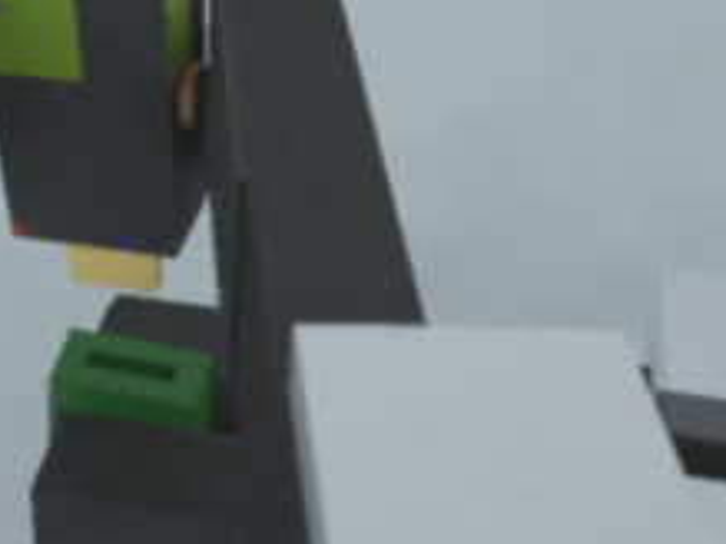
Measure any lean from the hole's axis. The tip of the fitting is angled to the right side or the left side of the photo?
It is angled to the right side.
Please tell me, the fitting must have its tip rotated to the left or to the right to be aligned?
To the left.
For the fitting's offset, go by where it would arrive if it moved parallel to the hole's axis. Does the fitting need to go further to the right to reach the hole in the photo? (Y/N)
Y
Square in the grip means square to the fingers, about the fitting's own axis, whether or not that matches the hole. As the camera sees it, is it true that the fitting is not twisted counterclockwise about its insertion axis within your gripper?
Yes
